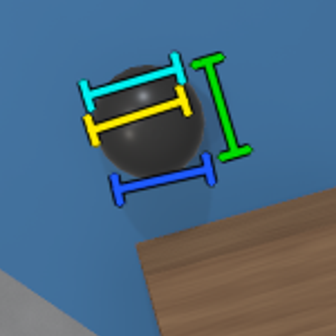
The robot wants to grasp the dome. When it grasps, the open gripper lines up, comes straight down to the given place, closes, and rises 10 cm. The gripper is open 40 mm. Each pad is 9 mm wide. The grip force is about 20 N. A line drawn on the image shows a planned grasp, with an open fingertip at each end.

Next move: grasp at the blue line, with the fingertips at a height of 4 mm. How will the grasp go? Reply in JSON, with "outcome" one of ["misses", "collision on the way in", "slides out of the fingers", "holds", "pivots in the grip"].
{"outcome": "slides out of the fingers"}
